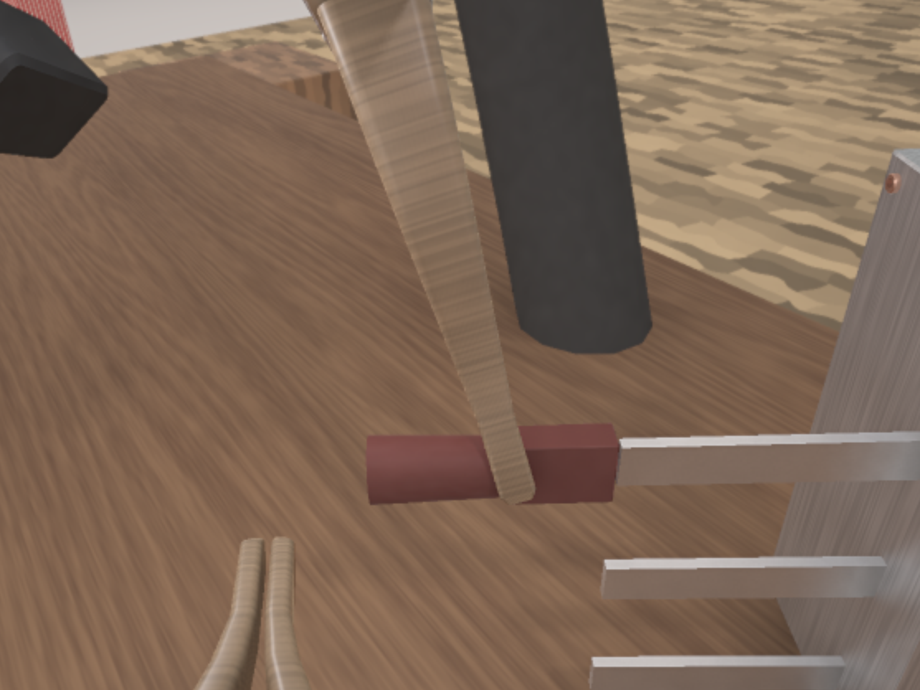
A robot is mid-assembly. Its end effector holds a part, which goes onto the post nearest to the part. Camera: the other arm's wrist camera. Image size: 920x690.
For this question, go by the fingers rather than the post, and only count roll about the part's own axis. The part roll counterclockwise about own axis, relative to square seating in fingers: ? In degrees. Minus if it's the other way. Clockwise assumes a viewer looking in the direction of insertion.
-25
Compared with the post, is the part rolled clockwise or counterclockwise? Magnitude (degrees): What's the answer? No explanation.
0°
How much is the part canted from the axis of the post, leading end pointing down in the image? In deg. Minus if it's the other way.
0
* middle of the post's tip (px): [618, 462]
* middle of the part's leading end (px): [612, 462]
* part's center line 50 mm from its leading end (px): [377, 469]
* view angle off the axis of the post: 79°
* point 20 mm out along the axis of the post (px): [522, 464]
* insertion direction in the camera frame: [1.00, -0.03, -0.08]
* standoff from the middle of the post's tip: 1 mm
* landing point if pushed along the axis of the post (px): [618, 462]
